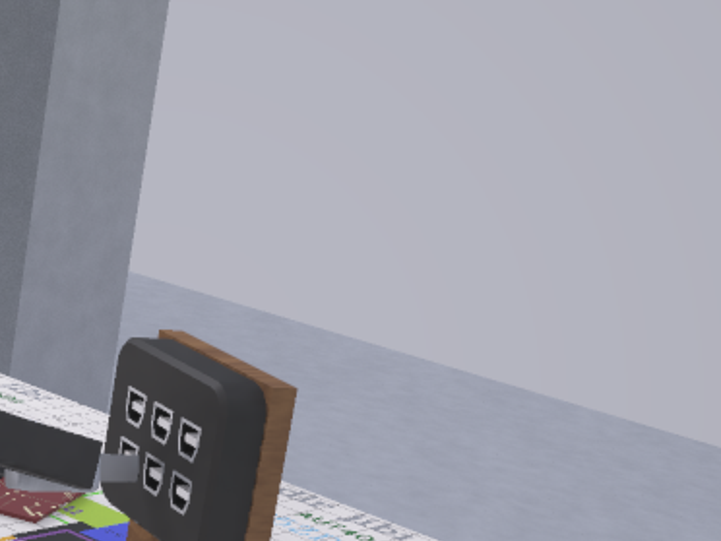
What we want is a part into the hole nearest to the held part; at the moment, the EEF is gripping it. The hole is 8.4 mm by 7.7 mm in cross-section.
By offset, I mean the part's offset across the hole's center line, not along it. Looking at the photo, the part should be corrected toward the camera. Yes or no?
Yes
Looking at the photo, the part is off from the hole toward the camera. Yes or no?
No
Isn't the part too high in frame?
Yes
